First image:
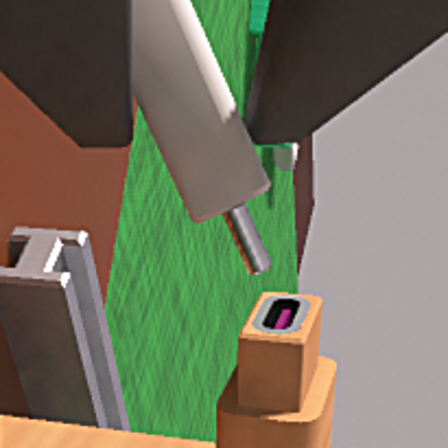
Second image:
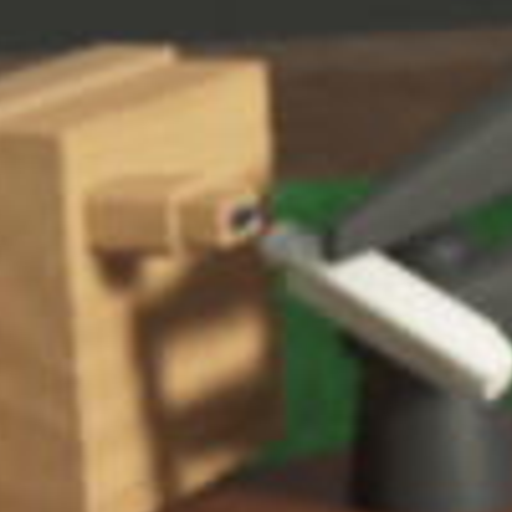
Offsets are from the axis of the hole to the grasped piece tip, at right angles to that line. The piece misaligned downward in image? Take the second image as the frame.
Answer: Yes

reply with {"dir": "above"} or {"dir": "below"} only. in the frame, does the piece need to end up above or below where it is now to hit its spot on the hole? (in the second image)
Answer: {"dir": "above"}

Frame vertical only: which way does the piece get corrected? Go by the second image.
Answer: Toward the top

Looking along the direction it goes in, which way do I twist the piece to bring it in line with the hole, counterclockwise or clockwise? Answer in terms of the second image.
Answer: Twist it 17° clockwise.

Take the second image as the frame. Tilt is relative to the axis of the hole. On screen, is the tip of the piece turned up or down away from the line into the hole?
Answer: up

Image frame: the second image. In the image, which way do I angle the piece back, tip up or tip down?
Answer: Tip down

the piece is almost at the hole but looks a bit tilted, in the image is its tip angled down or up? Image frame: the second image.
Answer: its tip is angled up.
